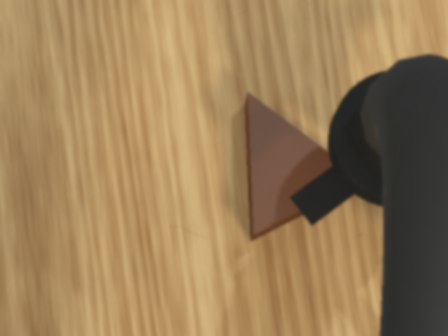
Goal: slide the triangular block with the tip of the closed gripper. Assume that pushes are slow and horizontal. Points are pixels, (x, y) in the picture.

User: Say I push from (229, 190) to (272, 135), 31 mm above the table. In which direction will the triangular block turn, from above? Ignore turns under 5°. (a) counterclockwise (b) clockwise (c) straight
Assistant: b
